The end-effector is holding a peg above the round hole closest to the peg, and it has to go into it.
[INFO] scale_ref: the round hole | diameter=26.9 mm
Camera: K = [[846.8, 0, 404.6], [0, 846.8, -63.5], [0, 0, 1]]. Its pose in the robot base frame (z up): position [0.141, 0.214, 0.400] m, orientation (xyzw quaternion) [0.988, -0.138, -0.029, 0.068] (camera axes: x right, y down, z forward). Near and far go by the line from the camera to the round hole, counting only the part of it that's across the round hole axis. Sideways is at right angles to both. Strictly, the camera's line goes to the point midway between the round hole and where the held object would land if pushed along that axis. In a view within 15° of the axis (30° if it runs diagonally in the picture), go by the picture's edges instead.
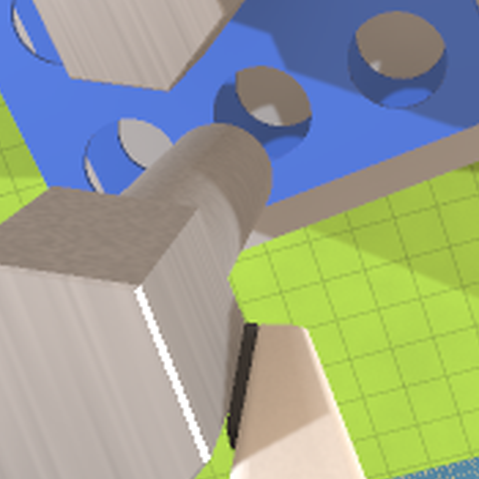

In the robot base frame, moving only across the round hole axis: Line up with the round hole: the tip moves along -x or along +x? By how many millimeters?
+x, 1.4 mm
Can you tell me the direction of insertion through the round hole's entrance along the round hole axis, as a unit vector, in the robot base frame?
[0.00, 0.00, -1.00]
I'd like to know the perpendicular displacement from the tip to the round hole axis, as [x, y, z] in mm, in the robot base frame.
[1.4, -0.5, 0.0]
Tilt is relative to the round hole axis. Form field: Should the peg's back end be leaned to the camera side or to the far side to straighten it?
The back end should be leaned 6.8° to the far side.
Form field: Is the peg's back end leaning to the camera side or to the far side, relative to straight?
The back end leans 6.8° to the camera side.
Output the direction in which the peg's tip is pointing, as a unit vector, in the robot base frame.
[-0.06, -0.11, -0.99]
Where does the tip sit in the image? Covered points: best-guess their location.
[218, 177]
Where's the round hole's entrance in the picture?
[262, 114]
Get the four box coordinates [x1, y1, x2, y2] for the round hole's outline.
[213, 66, 311, 161]
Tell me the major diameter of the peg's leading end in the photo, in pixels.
109 px
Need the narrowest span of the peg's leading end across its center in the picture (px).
107 px
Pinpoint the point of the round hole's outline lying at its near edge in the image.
[286, 73]
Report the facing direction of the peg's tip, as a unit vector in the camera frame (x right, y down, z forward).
[0.01, -0.02, 1.00]
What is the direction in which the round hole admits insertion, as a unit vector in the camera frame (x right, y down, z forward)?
[0.04, -0.14, 0.99]
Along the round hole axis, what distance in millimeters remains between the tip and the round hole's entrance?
41.0 mm
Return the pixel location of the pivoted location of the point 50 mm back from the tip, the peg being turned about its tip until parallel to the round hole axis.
[140, 306]
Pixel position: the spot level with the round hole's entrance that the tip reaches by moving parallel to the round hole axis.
[256, 113]
